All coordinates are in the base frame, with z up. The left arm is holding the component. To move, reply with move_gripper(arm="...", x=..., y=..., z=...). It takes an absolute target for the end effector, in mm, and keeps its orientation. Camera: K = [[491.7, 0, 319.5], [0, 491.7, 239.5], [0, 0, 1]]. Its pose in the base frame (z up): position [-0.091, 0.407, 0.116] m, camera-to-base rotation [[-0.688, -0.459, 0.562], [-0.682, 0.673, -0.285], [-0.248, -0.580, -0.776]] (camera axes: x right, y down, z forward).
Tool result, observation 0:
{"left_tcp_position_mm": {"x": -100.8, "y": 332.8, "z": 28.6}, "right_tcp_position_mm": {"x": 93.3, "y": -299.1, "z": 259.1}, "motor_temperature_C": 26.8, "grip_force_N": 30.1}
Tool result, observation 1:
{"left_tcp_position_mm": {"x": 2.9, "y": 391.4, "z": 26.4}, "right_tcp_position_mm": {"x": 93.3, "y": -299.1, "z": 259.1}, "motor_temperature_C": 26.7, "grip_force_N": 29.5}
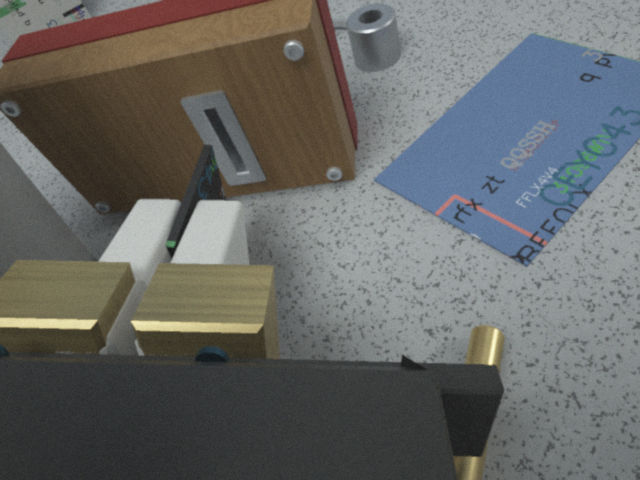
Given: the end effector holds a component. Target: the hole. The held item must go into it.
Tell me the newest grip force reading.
29.5 N

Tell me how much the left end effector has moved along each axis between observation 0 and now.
{"x": 103.7, "y": 58.6, "z": -2.2}

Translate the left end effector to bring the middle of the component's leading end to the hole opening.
move_gripper(arm="left", x=13.7, y=380.4, z=24.1)
